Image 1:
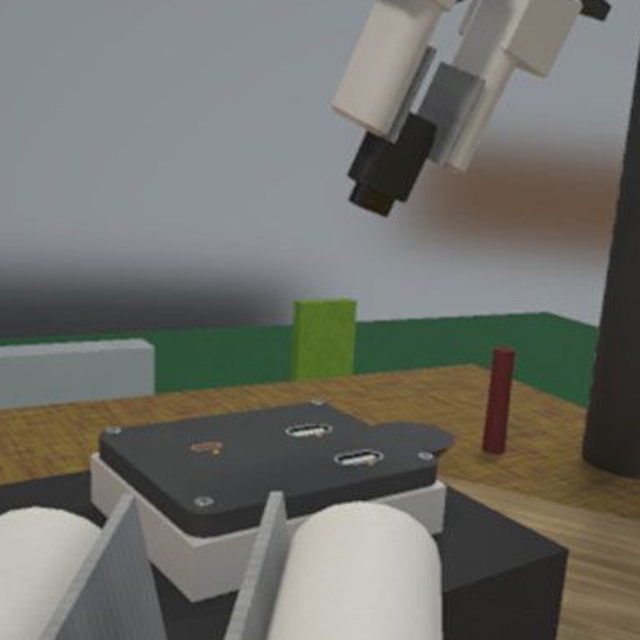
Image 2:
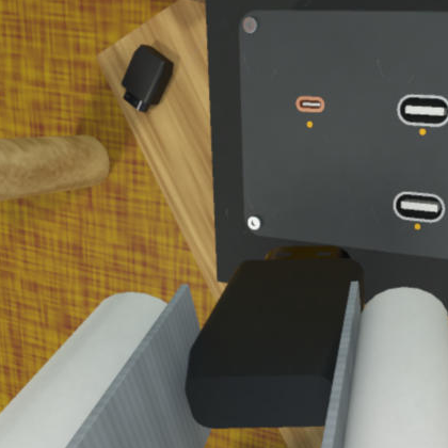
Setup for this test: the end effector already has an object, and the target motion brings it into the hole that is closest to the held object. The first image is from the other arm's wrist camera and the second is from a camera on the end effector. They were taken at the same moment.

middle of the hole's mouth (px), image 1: (359, 457)
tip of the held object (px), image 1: (367, 209)
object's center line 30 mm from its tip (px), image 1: (406, 124)
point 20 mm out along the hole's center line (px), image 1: (362, 403)
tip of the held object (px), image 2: (309, 263)
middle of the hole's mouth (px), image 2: (418, 207)
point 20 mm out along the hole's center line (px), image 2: (403, 218)
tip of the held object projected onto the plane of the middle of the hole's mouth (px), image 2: (420, 194)
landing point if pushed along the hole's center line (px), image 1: (352, 453)
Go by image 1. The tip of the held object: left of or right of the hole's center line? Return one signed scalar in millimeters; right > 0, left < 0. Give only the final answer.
-2.6
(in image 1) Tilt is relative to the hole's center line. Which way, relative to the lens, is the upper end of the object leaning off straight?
Toward the lens
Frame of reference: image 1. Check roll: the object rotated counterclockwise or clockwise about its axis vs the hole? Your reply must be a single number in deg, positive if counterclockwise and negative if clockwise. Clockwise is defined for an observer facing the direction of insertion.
2
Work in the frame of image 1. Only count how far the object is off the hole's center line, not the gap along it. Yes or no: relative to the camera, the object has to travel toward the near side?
Yes
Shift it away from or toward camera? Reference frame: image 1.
Toward
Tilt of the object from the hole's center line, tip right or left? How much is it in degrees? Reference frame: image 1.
left, 21°
